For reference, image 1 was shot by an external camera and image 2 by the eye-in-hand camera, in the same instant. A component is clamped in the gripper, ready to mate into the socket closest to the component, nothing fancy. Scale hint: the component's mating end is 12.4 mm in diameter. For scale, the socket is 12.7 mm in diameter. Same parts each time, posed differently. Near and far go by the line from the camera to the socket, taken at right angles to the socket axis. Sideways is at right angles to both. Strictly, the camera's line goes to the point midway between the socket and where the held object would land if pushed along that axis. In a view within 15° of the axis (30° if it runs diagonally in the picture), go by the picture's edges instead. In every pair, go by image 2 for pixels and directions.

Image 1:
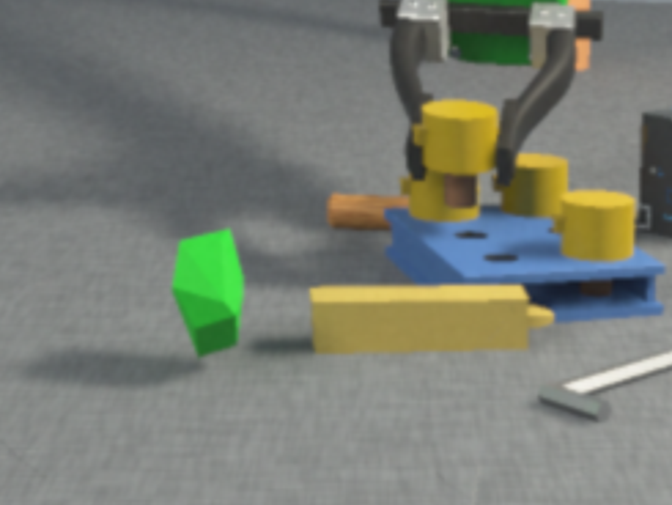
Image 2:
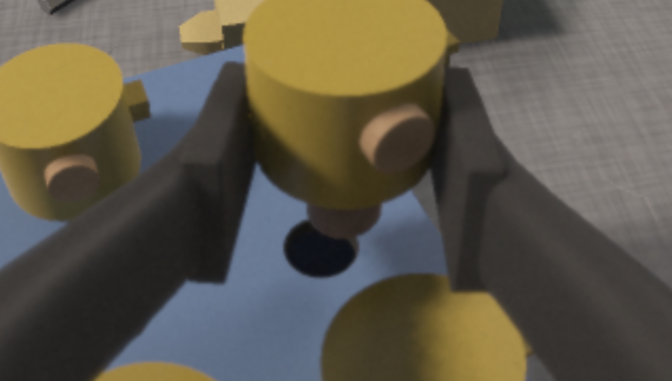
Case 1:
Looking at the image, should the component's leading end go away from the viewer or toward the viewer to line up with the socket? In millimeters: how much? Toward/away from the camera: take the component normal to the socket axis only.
0.9 mm away
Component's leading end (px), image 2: [343, 211]
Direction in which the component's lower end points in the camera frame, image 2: [0.09, 0.79, 0.61]

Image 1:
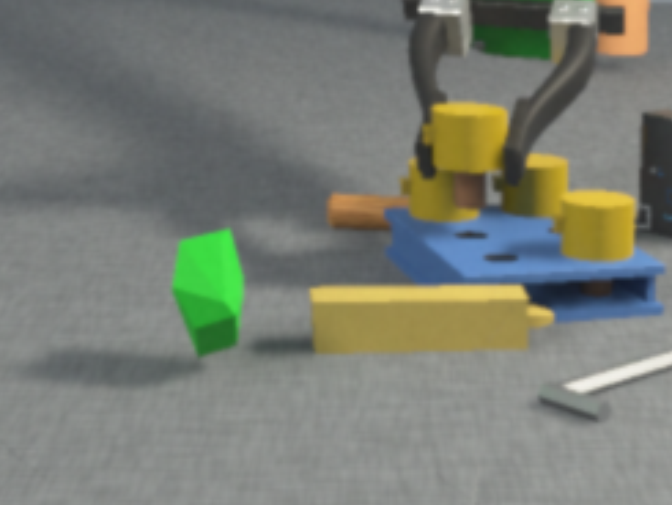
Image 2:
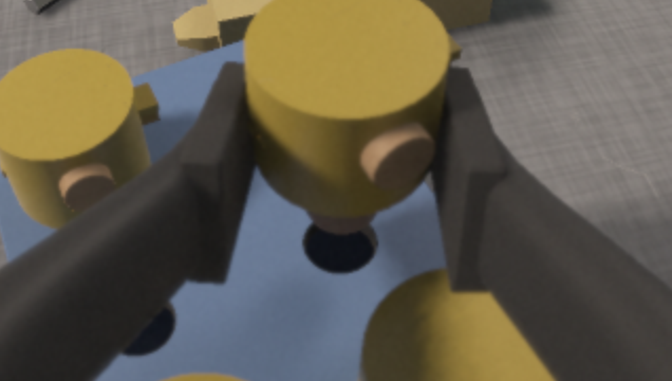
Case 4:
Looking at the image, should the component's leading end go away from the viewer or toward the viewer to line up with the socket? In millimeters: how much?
0.0 mm
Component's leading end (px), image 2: [341, 204]
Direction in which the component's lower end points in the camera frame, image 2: [0.08, 0.72, 0.69]

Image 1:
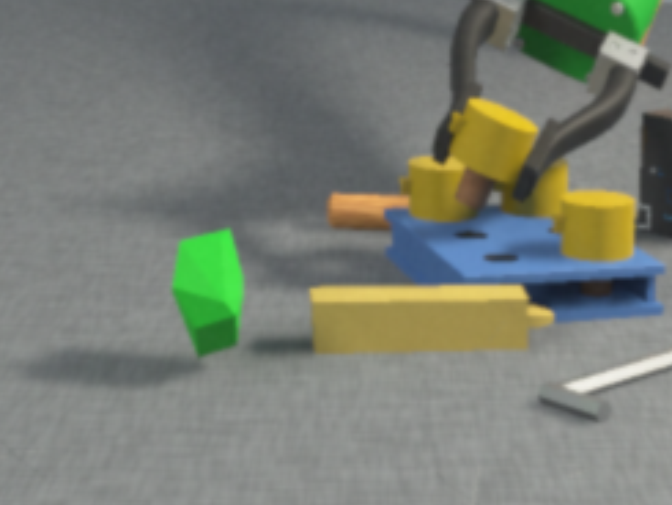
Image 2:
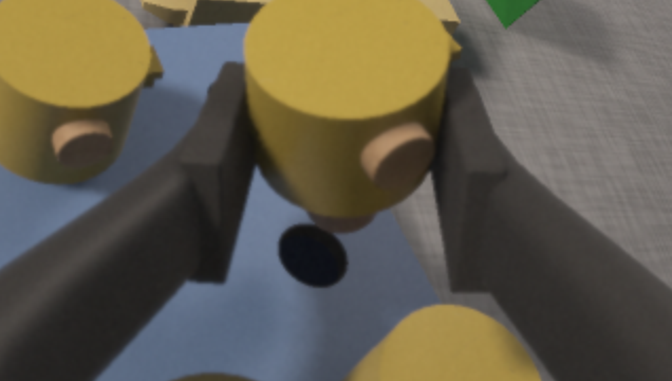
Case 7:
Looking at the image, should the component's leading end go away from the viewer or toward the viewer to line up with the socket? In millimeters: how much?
2.0 mm toward
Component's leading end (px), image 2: [341, 204]
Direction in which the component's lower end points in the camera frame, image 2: [0.08, 0.72, 0.69]
